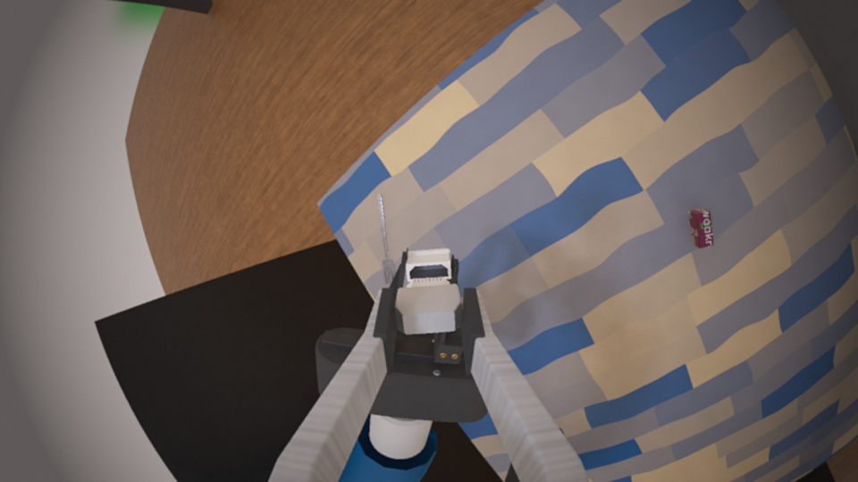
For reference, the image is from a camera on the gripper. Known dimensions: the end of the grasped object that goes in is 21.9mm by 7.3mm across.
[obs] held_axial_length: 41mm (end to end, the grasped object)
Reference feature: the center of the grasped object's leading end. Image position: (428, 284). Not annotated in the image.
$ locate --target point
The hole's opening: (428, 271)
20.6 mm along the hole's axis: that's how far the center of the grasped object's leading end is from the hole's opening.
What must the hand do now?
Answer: It's lined up and straight, so guide it straight in.
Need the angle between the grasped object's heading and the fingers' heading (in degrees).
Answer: 14.2 degrees
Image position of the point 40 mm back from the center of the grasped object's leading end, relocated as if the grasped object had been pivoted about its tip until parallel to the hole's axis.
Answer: (428, 321)
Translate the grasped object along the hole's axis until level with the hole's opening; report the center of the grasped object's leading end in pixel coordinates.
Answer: (428, 271)
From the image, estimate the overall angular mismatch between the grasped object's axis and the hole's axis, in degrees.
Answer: 0.3 degrees
